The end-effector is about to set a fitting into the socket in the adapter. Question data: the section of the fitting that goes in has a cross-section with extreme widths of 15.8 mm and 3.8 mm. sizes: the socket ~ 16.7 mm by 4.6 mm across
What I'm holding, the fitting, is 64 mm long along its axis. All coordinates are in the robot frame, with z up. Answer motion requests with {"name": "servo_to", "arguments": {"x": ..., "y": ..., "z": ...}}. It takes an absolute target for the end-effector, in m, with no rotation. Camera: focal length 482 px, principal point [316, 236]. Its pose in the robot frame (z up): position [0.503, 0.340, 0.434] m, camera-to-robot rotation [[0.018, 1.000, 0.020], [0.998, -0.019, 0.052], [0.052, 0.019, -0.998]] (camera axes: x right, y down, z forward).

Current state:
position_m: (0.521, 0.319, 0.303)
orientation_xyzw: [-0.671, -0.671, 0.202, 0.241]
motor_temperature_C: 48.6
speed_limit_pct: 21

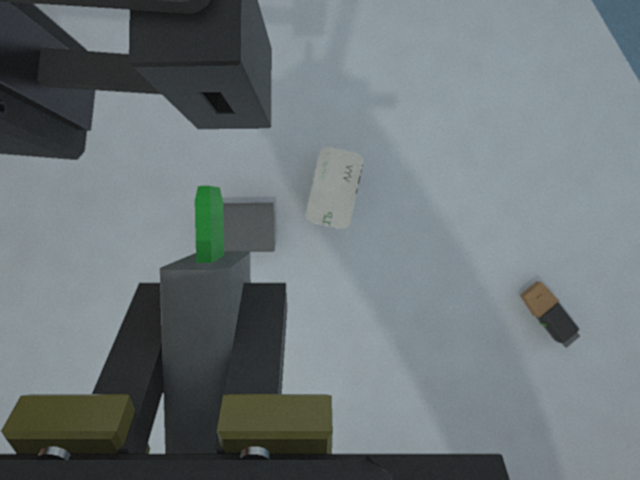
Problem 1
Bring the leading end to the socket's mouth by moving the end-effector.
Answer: {"name": "servo_to", "arguments": {"x": 0.500, "y": 0.322, "z": 0.302}}
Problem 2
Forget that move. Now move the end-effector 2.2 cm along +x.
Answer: {"name": "servo_to", "arguments": {"x": 0.543, "y": 0.319, "z": 0.303}}
